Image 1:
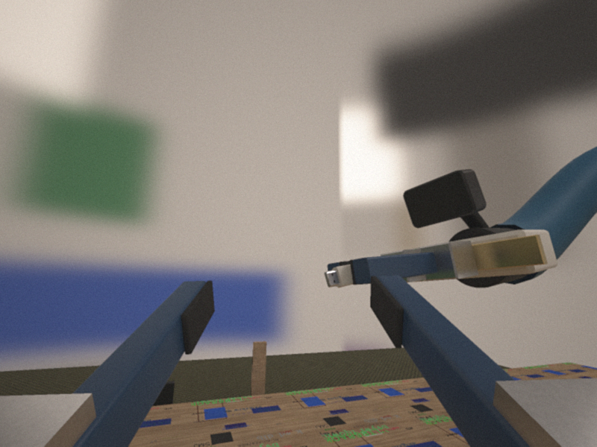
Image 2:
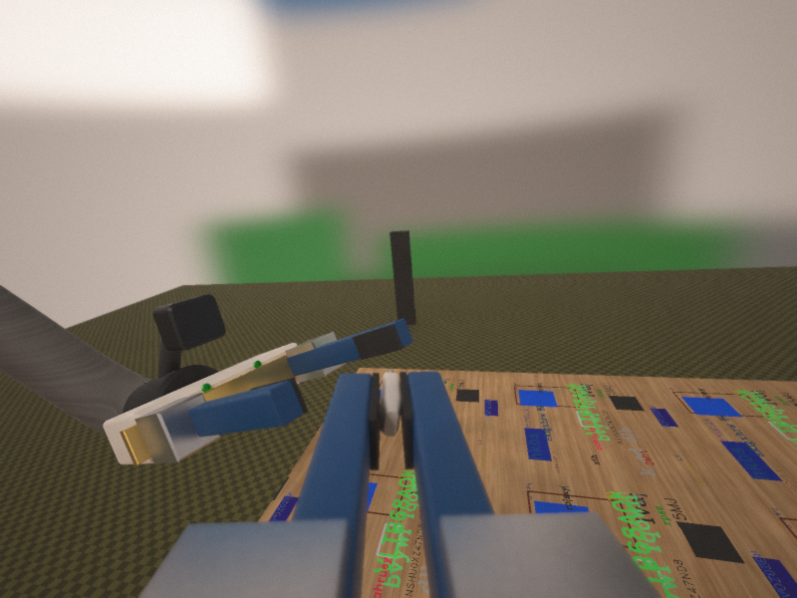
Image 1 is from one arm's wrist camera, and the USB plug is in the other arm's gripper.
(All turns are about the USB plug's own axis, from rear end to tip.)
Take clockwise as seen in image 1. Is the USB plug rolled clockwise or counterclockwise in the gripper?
counterclockwise
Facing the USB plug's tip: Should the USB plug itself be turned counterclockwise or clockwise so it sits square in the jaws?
clockwise
